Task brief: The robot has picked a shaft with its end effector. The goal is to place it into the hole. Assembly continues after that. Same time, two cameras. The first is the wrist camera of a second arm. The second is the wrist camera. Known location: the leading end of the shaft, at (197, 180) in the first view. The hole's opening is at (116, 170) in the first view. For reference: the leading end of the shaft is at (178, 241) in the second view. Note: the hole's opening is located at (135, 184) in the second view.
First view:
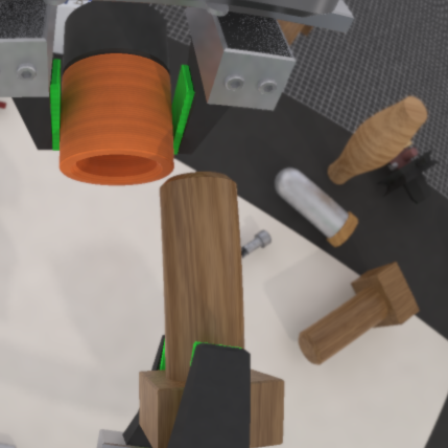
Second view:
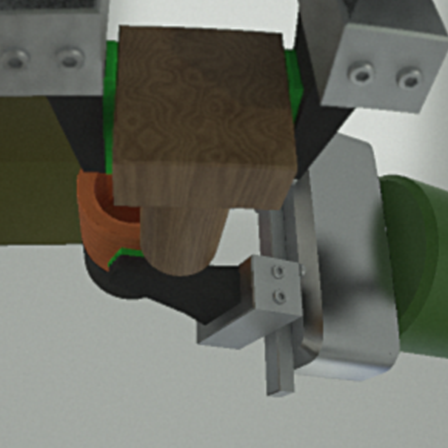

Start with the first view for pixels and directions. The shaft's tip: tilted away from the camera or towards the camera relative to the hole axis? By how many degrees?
towards, 1°
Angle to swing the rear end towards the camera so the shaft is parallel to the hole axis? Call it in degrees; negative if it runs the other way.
1
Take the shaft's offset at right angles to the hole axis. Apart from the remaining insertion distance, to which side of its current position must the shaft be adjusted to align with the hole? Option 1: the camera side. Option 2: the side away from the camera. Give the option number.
2
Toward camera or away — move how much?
8 mm away from the camera.
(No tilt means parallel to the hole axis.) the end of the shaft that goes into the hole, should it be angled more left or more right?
right
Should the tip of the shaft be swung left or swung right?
It should be swung right.
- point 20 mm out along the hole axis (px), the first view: (116, 236)
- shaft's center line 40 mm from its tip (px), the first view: (204, 328)
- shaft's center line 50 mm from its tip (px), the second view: (194, 145)
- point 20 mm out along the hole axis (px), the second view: (137, 146)
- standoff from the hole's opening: 6 mm
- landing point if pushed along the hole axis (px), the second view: (177, 251)
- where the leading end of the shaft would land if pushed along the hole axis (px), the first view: (196, 159)
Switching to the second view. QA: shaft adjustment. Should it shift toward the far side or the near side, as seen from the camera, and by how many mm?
Far side, 20 mm
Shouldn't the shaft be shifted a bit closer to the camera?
No
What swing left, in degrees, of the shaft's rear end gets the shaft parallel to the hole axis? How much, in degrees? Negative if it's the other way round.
-1
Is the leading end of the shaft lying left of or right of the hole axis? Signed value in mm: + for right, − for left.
14
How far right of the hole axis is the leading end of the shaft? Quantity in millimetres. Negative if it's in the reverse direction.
14
